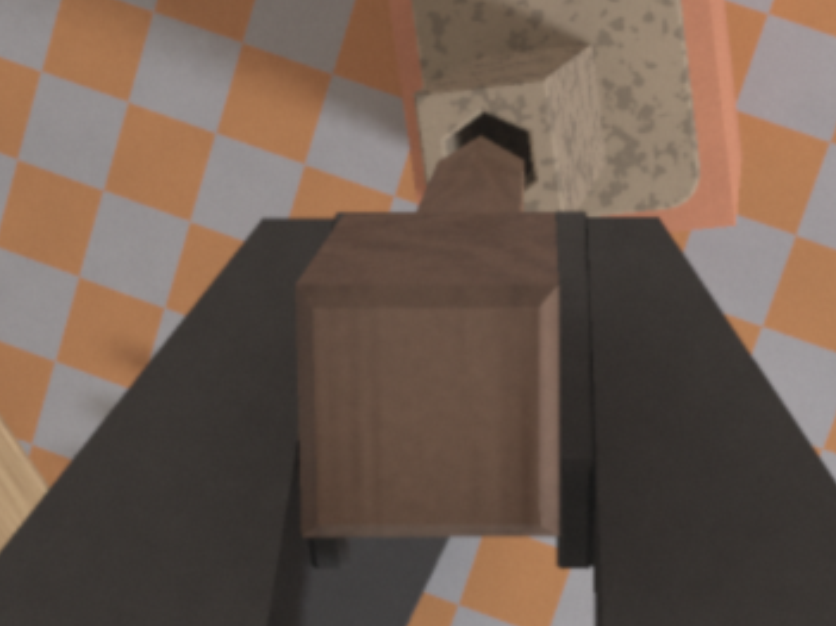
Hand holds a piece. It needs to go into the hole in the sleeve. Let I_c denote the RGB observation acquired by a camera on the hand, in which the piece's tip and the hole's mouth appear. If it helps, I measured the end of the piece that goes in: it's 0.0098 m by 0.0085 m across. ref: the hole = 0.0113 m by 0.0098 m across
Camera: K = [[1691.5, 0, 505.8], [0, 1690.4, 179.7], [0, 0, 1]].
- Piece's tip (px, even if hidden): (481, 184)
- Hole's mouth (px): (489, 160)
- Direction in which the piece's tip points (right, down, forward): [0.02, -0.15, 0.99]
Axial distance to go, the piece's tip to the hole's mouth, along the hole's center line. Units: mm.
Can't tell exactly when looking along the axis: roughly 21 to 41 mm. A side view would help.
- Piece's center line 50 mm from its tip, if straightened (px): (364, 297)
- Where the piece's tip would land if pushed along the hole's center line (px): (518, 149)
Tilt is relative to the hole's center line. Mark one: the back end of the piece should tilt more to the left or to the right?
left
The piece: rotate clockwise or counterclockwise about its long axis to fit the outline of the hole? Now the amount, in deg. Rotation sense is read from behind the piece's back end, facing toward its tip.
Counterclockwise, 7 degrees
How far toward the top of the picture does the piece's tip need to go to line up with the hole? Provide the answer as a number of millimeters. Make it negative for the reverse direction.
-1.3
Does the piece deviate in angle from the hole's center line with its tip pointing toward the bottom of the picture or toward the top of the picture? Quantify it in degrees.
0 degrees
